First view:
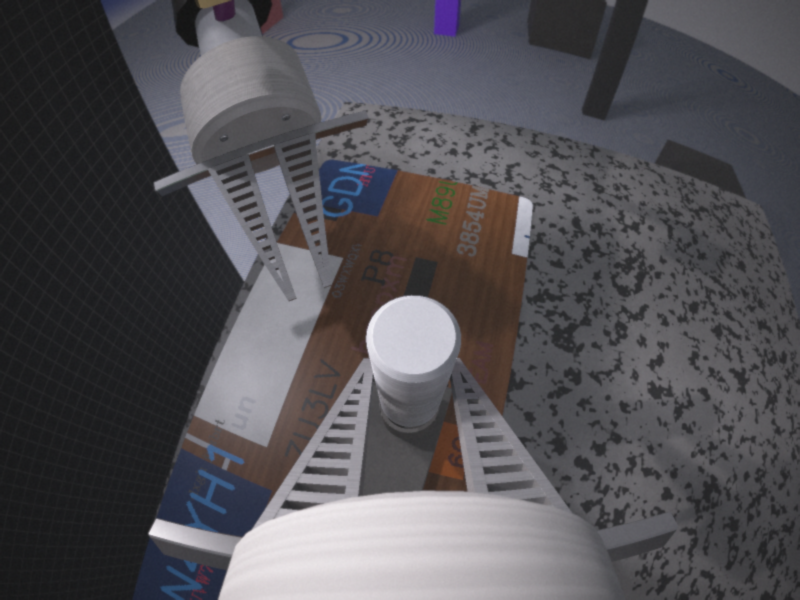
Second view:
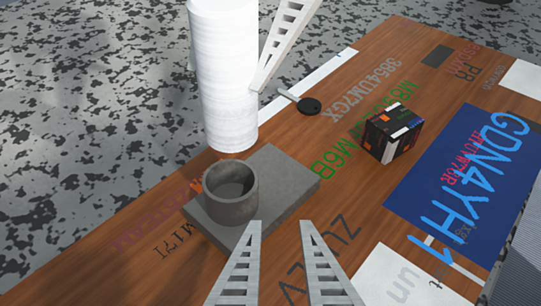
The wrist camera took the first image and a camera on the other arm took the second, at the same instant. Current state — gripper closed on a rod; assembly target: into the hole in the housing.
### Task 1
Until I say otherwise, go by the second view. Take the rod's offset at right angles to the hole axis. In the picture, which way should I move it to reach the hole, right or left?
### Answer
left
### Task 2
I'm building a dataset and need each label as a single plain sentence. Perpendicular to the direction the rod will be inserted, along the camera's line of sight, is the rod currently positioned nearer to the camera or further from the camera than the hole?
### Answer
It is positioned further from the camera.
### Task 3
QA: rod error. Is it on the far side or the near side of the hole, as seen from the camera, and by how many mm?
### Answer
Far side, 4.2 mm
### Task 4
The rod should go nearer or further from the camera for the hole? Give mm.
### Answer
Nearer, 4.2 mm.
